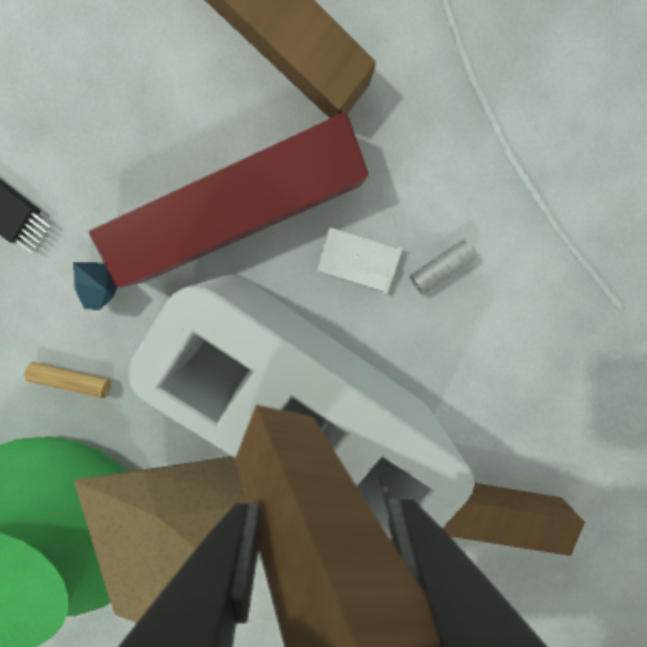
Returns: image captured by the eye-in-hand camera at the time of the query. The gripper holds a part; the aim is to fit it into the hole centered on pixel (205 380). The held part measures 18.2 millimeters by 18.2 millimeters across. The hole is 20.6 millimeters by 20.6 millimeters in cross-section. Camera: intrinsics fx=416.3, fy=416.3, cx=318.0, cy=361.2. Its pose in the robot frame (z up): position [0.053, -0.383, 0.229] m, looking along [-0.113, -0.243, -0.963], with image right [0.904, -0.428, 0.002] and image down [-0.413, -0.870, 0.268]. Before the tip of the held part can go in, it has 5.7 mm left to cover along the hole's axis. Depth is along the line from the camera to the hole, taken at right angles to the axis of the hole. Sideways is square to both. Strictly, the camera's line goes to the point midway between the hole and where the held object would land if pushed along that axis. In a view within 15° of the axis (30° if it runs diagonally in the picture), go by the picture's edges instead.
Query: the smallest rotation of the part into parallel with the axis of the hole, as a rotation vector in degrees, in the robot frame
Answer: [-16, -14, 0]
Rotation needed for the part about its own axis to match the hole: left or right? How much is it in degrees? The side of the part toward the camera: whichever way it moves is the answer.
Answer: 13.2° right
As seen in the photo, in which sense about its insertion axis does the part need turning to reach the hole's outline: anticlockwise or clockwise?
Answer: clockwise
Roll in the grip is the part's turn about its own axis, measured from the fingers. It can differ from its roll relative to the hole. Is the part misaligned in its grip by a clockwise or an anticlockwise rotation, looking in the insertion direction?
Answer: Clockwise
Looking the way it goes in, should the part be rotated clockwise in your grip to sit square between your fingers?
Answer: No
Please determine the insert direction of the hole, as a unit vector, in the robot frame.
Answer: [0.00, 0.00, -1.00]
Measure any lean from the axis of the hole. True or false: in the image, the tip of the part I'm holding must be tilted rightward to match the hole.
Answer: True
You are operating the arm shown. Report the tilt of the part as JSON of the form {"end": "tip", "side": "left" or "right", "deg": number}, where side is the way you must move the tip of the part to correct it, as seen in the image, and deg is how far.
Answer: {"end": "tip", "side": "right", "deg": 20.7}
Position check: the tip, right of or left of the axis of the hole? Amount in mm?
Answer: 25.3 mm right
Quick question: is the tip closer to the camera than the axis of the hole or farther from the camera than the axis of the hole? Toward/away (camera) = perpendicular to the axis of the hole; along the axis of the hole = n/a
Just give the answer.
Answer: Farther
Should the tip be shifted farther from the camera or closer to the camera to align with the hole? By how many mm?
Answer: 4.7 mm closer
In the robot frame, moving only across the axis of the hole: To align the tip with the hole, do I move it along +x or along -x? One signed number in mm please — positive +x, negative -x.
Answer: -11.9
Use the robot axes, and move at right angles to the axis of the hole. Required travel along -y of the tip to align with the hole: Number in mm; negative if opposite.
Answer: -22.8
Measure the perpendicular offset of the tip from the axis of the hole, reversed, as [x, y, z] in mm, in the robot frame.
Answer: [-11.9, 22.8, 0.0]
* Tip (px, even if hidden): [273, 435]
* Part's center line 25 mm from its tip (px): [297, 491]
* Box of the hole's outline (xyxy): [158, 332, 253, 424]
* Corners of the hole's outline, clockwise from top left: [193, 332], [253, 372], [216, 424], [158, 387]
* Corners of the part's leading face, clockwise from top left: [257, 406], [308, 417], [288, 463], [237, 455]
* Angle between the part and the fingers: 18.8°
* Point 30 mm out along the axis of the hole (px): [171, 420]
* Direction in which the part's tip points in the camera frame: [-0.33, -0.38, 0.86]
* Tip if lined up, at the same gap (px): [200, 386]
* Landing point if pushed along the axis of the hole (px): [275, 427]
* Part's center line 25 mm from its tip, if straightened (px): [263, 482]
